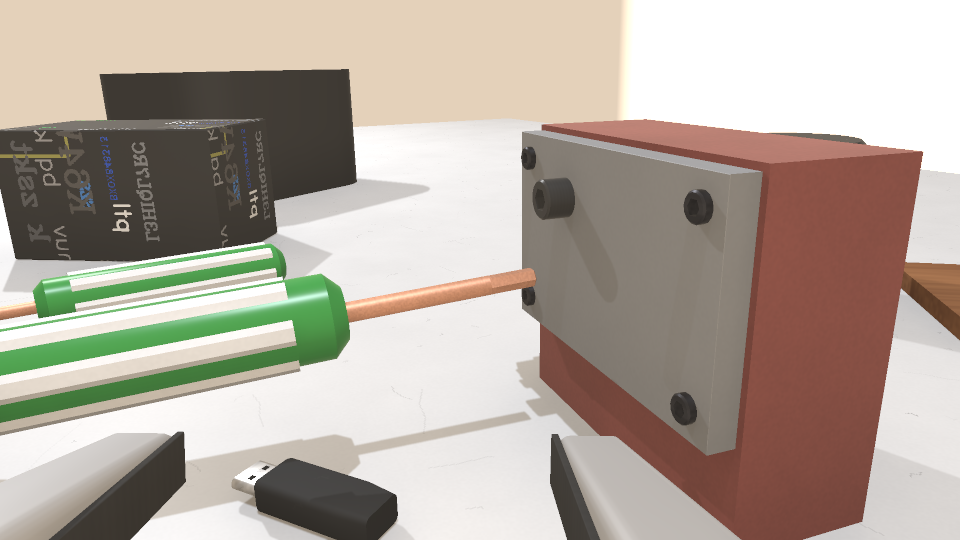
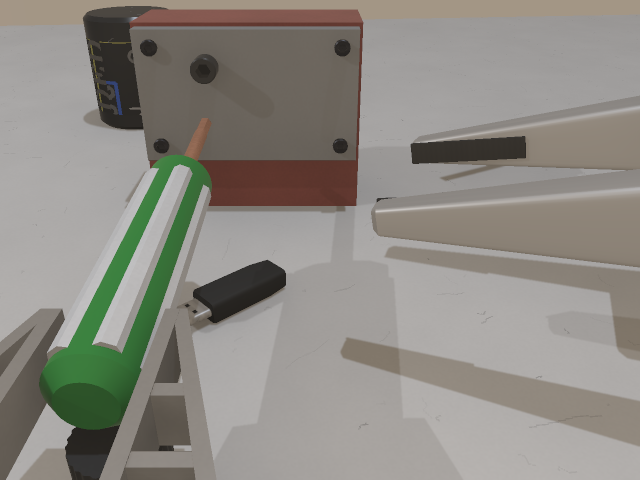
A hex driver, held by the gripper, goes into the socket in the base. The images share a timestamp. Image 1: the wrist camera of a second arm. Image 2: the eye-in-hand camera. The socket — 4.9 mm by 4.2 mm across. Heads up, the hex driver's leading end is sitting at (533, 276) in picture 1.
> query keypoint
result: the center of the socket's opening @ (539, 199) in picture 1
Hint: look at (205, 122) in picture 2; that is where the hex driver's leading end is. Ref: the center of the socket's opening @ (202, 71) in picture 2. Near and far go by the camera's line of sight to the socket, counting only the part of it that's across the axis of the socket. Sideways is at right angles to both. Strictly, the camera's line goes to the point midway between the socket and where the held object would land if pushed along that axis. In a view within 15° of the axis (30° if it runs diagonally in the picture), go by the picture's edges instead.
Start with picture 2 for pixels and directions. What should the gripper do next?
Swing the hex driver's back end 2.0 degrees left and 3.0 degrees towards the camera, pivoting on its tip. Shift the hex driver 9 mm left and 14 mm towards the camera. Then slide it straight in.

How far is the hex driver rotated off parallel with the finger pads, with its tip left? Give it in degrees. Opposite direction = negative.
0.0

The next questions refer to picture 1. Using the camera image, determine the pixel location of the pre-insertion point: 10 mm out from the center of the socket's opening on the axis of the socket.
(493, 203)

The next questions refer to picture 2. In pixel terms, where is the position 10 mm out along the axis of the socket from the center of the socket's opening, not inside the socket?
(197, 79)

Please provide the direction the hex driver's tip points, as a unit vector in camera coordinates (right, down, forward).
[0.00, -0.53, 0.85]

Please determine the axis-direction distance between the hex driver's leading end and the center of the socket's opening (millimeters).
1 mm

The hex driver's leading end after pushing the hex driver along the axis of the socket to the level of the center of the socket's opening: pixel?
(206, 121)

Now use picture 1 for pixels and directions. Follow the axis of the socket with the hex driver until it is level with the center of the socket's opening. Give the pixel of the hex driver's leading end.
(538, 275)

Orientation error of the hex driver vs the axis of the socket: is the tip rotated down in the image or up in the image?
Up

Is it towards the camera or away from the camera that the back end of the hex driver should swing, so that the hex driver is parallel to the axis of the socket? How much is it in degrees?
Towards, 0.9 degrees
